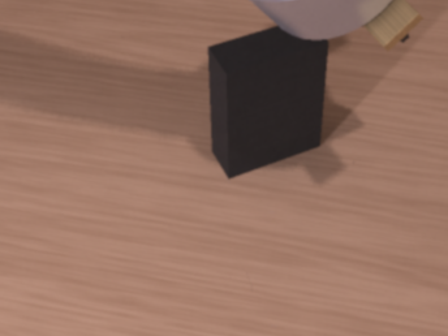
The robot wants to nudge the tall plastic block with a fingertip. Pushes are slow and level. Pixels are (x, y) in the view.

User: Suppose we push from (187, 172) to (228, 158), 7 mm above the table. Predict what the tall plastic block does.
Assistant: It slides along with almost no turn.

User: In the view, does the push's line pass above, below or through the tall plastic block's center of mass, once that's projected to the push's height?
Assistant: Through it
